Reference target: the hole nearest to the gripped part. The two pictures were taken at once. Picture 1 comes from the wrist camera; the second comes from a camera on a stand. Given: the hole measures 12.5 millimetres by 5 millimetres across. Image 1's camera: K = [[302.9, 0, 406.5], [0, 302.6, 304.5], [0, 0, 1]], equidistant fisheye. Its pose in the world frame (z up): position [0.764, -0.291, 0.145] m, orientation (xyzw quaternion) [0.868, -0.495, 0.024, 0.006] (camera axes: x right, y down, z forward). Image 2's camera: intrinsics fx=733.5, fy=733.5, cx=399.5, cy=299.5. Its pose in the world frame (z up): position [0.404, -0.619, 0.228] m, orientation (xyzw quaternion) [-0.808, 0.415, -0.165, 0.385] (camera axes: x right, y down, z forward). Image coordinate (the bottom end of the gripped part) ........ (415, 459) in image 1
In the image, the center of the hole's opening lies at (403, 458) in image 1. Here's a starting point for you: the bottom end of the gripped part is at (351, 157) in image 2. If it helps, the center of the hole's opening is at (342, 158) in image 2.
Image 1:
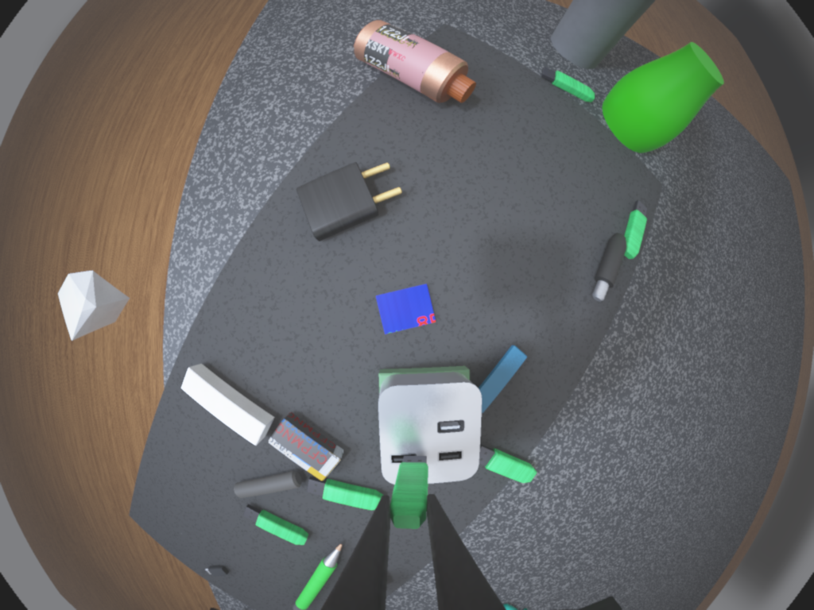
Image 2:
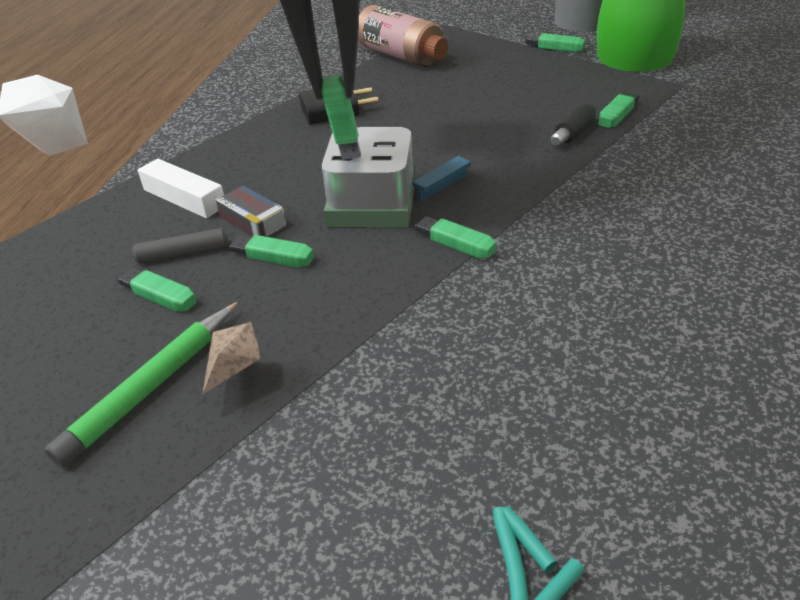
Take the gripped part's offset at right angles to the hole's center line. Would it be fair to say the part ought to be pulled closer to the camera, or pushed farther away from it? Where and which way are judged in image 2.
pushed
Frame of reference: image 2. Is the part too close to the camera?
Yes.
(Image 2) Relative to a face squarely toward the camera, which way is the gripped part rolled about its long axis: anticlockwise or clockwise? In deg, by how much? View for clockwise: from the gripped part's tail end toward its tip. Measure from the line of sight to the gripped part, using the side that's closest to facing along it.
Clockwise, 15 degrees
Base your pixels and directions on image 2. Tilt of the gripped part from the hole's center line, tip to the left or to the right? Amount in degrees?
Right, 7 degrees
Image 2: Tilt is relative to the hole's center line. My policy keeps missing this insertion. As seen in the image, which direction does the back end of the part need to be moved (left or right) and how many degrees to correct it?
Right, 7 degrees
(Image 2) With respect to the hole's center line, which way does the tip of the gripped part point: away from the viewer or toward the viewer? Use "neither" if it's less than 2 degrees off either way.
neither
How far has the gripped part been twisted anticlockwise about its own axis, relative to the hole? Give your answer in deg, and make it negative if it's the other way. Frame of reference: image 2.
0
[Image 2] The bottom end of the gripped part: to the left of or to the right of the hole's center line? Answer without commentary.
Right
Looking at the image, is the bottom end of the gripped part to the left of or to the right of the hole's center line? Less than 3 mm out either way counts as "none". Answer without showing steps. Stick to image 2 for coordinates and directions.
Right
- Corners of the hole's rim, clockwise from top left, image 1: (391, 455), (415, 454), (415, 462), (391, 463)
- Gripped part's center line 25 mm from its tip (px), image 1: (411, 484)
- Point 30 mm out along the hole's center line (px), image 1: (405, 489)
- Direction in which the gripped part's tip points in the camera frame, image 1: [0.08, 0.01, 1.00]
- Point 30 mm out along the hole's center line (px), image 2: (336, 113)
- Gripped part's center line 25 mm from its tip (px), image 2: (342, 120)
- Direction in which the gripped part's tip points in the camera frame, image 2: [0.18, 0.75, 0.63]
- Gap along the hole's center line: 0.9 mm
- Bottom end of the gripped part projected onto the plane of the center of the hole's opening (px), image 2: (351, 158)
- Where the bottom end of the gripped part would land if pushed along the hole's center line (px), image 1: (415, 458)
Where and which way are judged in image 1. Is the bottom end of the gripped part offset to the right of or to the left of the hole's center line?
Right
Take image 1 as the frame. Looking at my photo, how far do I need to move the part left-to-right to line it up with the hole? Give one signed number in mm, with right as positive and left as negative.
-6.2 mm
